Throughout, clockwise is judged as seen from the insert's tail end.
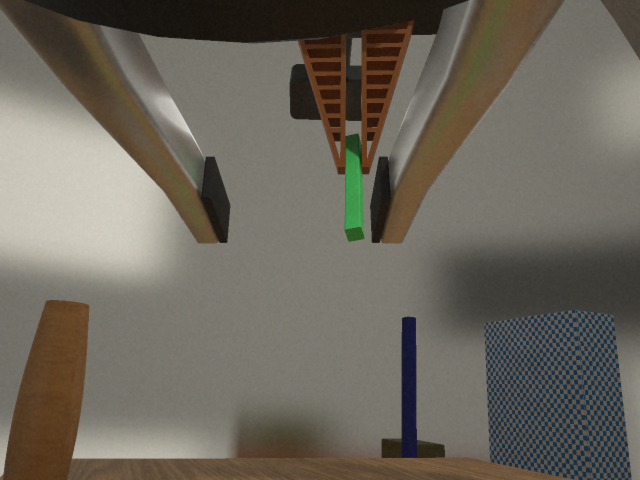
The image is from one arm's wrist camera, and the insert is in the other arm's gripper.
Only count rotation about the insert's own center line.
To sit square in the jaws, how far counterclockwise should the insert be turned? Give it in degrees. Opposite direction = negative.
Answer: +14
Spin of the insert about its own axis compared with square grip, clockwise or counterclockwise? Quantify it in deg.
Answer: clockwise, 14°
